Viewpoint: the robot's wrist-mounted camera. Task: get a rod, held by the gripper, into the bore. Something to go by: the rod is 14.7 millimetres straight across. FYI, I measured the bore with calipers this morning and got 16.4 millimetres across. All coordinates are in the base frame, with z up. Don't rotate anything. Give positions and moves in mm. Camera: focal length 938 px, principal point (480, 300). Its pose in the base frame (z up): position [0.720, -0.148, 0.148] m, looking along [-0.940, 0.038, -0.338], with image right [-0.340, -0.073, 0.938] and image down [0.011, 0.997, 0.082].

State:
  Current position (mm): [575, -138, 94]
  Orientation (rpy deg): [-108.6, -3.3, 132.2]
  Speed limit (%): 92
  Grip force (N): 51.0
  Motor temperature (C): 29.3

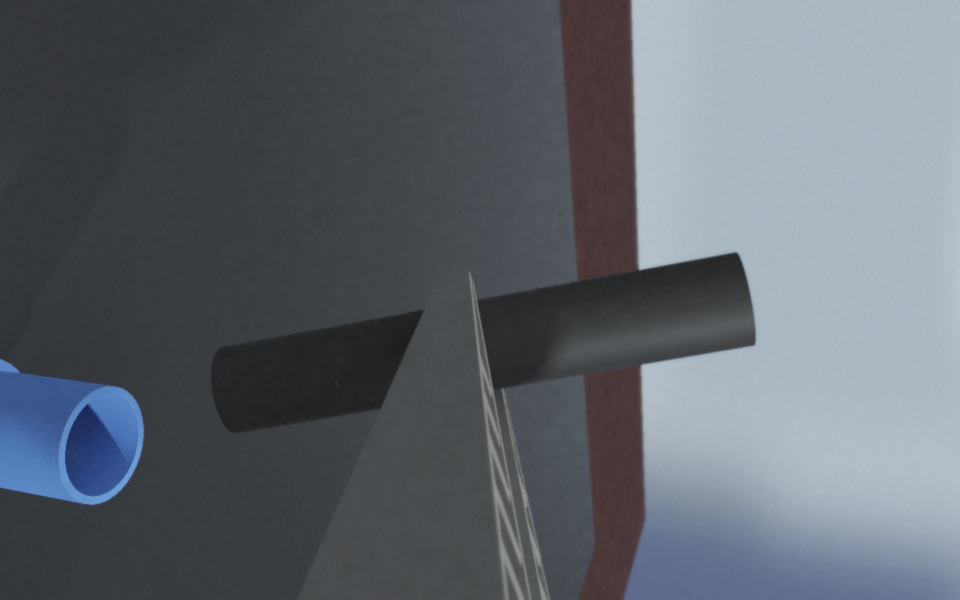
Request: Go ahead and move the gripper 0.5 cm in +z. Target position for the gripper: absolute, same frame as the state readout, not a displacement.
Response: [575, -138, 99]
